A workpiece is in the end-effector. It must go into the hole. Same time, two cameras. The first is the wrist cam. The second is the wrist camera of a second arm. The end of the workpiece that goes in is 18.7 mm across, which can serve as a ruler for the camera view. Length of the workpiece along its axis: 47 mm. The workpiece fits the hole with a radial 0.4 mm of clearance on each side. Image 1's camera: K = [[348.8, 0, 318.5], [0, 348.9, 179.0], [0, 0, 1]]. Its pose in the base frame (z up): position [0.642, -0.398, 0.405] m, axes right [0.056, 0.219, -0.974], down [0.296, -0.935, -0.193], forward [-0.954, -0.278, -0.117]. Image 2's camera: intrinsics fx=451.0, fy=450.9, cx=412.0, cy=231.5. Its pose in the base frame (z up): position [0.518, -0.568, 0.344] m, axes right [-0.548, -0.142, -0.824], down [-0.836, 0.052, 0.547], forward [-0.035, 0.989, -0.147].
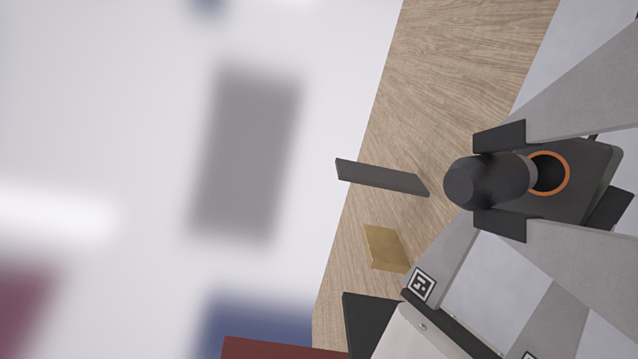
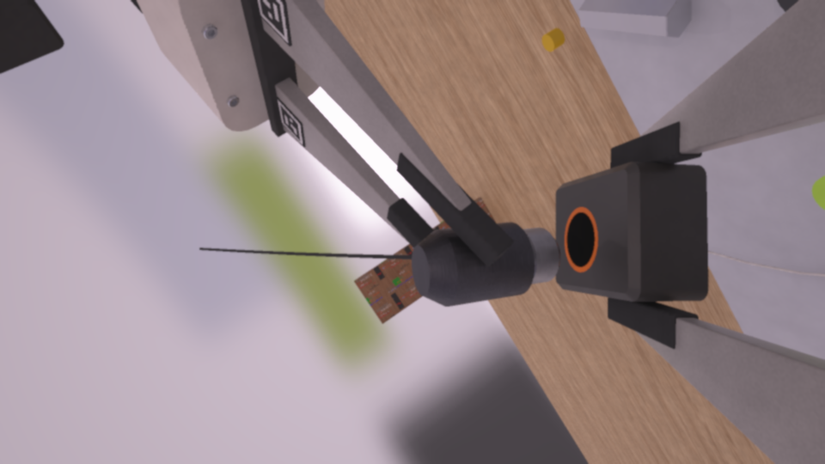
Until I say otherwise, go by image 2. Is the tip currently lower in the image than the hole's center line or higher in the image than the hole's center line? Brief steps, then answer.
Tip at [548, 253], hole at [580, 239]
Gap along the axis ≈ 12.5 mm
Pushed straight in, it lands at [582, 254]
Its miss has a component of 14.6 px toward the bottom of the picture
Scale that way ≈ 2.87 px/mm
Offset = 14.6 / 2.87 = 5.1 mm
Answer: Lower
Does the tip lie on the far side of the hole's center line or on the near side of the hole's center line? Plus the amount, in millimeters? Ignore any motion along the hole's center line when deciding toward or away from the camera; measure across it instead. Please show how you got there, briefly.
Image 2: tip at [548, 253], hole at [580, 239]
Image 1: tip at [521, 172], hole at [543, 173]
Let g be the gap along the axis, d the offset away from image 2's camera, and s the offset downward in image 2
s ≈ 5.1 mm
In image 2 it looks 10.0 mm out along the axis: 0.88 g + 0.48 d - 0.01 s = 10.0
In image 1 it looks -0.1 mm across the axis (down is positive): -0.93 d - 0.36 s = -0.1
Solving: g = 12.4 mm, d = -1.9 mm
Answer: Near side, 1.9 mm
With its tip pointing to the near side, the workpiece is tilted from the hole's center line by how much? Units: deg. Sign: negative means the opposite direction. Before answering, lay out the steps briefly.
If it were straight, the workpiece would be seen about 65° from end-on
It's seen about 55° from end-on
Its back end leans 65 - 55 = 10° to the near side, so its tip points to the far side
Answer: -10
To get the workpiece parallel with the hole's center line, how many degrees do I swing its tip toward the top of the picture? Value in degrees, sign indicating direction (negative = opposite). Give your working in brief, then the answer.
Tip at [548, 253]
30 mm back along its center line: [469, 264]
If it were straight, that would be at [463, 252]
The difference has a component of 11.1 px toward the bottom of the picture
At about 3.06 px/mm, that's 11.1 / 3.06 = 3.6 mm
Its back end leans asin(3.6 / 30) = 7° that way, so its tip points toward the top of the picture
Answer: -7
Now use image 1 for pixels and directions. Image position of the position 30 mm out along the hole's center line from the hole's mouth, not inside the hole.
[518, 172]
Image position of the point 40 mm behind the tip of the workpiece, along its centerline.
[468, 184]
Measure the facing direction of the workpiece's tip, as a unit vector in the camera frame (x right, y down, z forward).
[0.87, -0.13, 0.48]
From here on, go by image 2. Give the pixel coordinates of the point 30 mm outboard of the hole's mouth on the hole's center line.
[497, 238]
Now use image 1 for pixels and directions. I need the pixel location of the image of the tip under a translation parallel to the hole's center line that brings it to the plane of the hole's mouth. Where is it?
[531, 172]
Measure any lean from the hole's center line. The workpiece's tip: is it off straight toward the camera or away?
Toward, by 10°.
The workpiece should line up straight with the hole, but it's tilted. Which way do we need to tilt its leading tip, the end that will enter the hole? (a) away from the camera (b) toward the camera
a
